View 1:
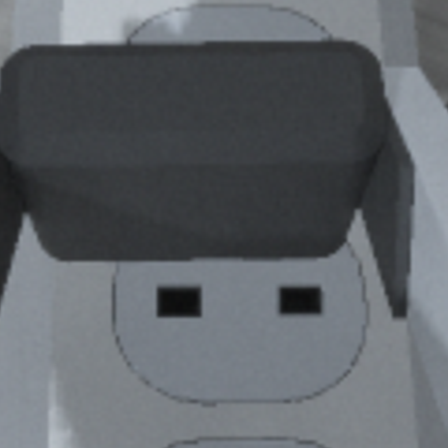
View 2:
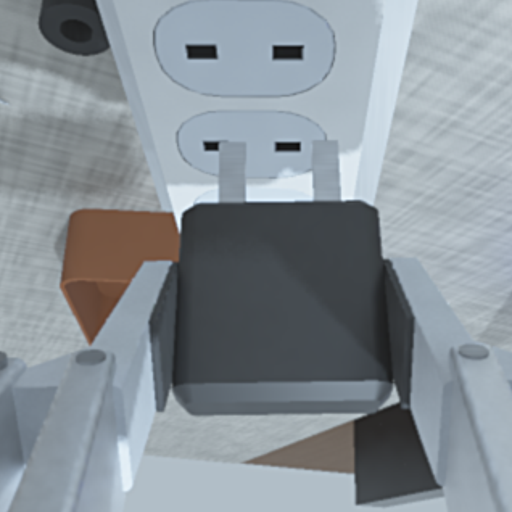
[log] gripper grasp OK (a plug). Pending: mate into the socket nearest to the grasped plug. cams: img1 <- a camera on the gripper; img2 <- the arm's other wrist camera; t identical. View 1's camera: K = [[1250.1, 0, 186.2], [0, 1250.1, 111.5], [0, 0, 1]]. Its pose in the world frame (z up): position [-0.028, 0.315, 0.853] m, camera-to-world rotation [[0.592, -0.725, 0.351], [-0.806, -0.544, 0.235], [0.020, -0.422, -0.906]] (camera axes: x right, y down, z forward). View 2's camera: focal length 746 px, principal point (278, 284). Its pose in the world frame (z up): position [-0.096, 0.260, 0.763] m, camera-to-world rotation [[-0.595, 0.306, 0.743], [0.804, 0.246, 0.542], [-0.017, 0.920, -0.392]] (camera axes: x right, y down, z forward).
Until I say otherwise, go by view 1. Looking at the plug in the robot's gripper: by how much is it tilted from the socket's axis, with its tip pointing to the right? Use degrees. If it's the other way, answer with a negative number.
1
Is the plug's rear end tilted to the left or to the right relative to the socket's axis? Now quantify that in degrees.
1° left
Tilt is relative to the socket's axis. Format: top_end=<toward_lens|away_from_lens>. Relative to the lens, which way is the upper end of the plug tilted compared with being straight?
top_end=toward_lens
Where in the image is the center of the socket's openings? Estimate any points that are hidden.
(239, 301)
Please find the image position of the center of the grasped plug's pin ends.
(193, 250)
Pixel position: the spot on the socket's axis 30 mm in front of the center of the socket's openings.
(250, 247)
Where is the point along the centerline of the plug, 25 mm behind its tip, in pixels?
(192, 202)
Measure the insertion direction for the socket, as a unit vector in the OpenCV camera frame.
[-0.02, 0.42, 0.91]
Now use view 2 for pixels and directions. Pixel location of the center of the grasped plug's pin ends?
(278, 144)
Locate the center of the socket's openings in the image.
(244, 52)
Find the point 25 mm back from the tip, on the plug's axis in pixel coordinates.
(280, 234)
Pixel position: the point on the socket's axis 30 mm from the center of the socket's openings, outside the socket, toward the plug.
(240, 152)
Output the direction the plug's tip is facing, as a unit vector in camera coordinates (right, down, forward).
[-0.01, -0.90, 0.44]
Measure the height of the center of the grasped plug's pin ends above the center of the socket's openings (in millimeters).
27.5
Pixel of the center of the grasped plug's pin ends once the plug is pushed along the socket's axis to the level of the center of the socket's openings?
(280, 53)
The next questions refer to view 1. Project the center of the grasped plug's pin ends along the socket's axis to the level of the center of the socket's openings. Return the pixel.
(189, 299)
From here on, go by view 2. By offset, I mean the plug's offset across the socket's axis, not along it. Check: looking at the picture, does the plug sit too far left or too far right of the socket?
Too far right
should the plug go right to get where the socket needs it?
no
